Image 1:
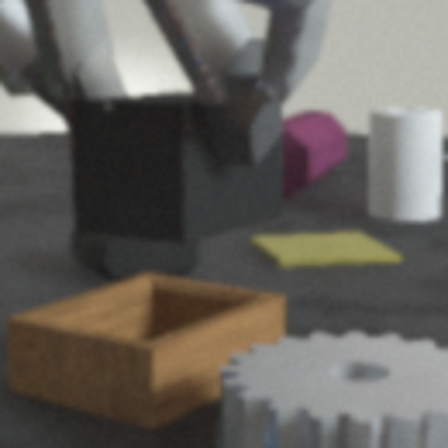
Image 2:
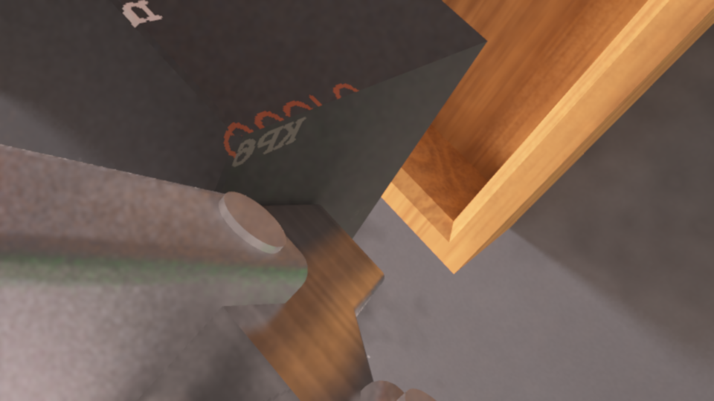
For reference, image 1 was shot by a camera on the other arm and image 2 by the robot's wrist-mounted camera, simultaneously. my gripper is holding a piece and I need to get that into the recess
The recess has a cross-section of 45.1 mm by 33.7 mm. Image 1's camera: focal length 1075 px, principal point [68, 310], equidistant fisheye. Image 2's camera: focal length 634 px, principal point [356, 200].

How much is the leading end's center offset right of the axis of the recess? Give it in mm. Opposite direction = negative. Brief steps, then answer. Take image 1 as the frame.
Leading end at [181, 223], recess at [149, 306]
Gap along the axis ≈ 20.6 mm
Pushed straight in, it lands at [182, 302]
Its miss has a component of 33.2 px right
Scale that way ≈ 3.94 px/mm
Offset = 33.2 / 3.94 = 8.4 mm
So: 8.4

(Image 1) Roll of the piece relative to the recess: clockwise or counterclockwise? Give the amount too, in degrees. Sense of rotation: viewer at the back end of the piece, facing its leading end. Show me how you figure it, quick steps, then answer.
Across its leading end, its midline runs from [129, 217] to [237, 229]
Matched to the recess, that would run from [130, 217] to [236, 229]
So it's rolled about 1° counterclockwise
So: Counterclockwise, 1°

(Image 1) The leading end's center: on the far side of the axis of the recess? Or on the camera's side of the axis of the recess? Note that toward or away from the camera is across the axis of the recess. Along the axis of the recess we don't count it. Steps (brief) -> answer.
Image 1: leading end at [181, 223], recess at [149, 306]
Image 2: leading end at [300, 95], recess at [444, 45]
Let g be the gap along the axis, d the offset away from image 1's camera, and s the offset to the right in image 1
s ≈ 8.4 mm
In image 1 it looks 20.6 mm out along the axis: 0.97 g + 0.26 d = 20.6
In image 2 it looks 0.0 mm across the axis (down is positive): 0.94 d - 0.33 s = 0.0
Solving: g = 20.4 mm, d = 2.9 mm
So: Far side
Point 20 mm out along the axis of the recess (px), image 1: [148, 228]
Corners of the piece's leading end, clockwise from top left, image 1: [74, 231], [179, 205], [283, 215], [185, 244]
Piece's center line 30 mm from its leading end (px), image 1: [178, 103]
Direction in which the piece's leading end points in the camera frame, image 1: [0.04, 0.97, 0.25]
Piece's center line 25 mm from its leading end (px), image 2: [126, 157]
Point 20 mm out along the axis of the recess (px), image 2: [352, 77]
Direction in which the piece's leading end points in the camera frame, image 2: [0.63, -0.36, 0.69]
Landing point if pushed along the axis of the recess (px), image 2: [396, 62]
